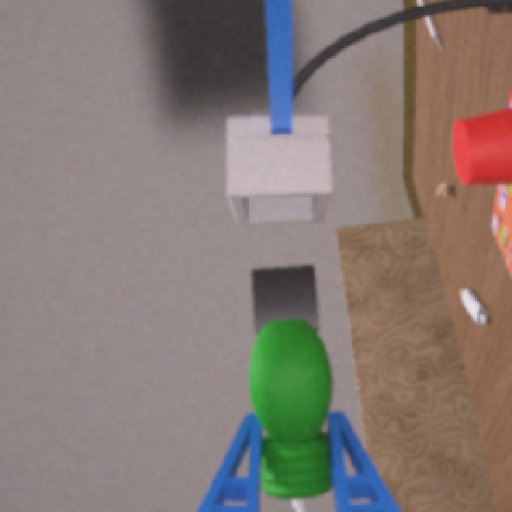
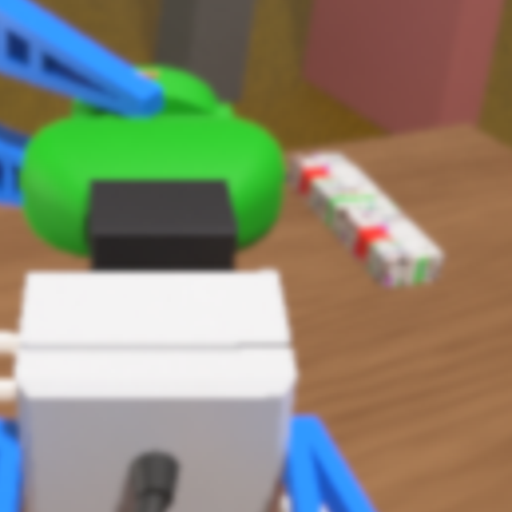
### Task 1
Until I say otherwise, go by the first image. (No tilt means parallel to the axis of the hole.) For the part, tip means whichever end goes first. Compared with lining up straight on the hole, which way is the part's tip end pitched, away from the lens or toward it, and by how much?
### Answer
Away from the lens, 2°

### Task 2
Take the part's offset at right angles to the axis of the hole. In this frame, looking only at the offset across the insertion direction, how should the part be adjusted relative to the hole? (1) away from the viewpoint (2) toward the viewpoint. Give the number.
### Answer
2

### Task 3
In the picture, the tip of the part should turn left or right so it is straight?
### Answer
right

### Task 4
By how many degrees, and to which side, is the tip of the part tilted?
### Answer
2° to the left
